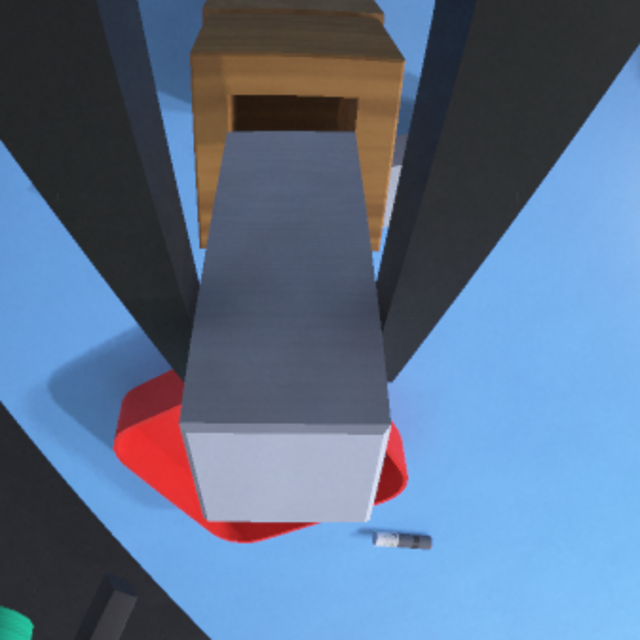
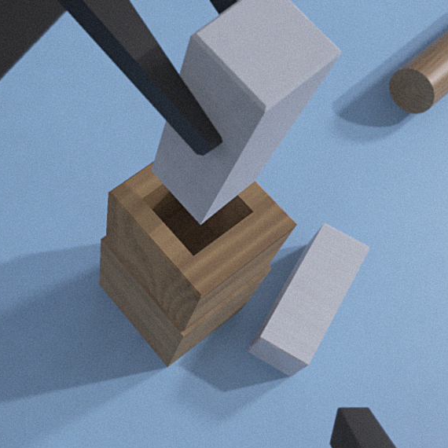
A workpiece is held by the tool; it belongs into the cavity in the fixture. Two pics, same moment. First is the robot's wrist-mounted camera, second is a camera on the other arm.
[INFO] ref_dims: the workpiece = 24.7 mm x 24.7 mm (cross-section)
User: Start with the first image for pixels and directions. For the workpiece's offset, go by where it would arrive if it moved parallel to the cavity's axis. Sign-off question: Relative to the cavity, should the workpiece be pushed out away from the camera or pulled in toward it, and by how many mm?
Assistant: Out away from the camera, 1.7 mm
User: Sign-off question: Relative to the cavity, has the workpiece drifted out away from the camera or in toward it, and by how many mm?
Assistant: In toward the camera, 1.7 mm
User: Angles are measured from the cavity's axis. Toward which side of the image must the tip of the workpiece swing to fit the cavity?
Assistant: Left
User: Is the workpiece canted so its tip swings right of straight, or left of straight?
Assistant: Right
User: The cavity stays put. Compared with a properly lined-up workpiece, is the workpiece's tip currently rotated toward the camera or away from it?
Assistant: The tip is rotated 5° toward the camera.
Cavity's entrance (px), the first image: [290, 152]
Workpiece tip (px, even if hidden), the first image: [291, 181]
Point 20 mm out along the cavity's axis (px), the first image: [292, 193]
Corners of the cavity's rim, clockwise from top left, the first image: [227, 94], [358, 98], [347, 207], [229, 205]
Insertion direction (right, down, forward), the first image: [-0.02, -0.74, 0.68]
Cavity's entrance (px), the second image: [197, 205]
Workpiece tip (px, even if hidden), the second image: [202, 176]
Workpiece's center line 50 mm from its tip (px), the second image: [243, 92]
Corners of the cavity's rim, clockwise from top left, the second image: [141, 198], [201, 156], [253, 211], [193, 256]
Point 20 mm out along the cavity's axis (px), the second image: [207, 176]
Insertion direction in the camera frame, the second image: [-0.02, 0.32, 0.95]
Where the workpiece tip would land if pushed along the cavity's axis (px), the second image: [194, 202]
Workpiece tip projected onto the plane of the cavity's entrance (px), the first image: [289, 146]
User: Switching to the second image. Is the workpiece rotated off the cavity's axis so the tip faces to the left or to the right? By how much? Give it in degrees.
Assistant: Left, 4°
